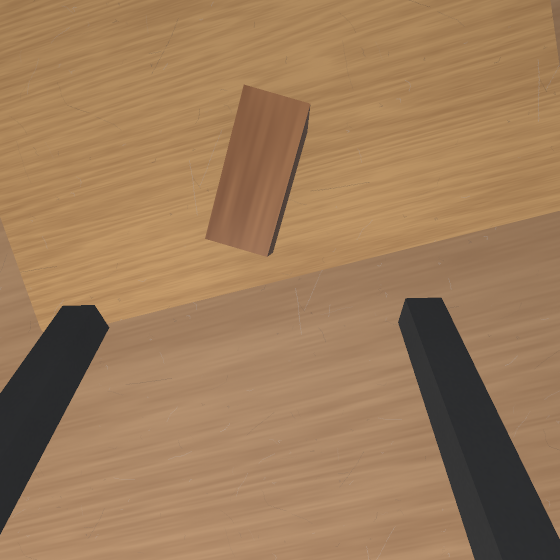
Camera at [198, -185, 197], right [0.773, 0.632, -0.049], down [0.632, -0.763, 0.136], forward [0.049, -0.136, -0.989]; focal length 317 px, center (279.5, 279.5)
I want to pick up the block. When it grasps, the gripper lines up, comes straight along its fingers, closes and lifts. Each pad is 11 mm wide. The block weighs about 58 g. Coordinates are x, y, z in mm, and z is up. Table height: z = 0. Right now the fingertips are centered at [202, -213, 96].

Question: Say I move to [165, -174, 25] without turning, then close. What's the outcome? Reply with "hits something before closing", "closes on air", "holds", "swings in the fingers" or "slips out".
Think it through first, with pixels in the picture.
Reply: Open fingertips: [169, 183] and [354, 175]
Their height above the table: 25 mm
Way in: clear.
The fingers overlap it by 23 mm from their tips.
Width at the pads: 38 mm
Once gripped, the pads press on it head-on.
Weight: about 58 g
Center of mass: [260, 181]
The pads can hold that.
Answer: holds

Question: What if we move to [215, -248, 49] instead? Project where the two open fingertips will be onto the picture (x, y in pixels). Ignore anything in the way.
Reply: [141, 359] and [339, 357]

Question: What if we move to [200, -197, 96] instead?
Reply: [125, 274] and [429, 265]
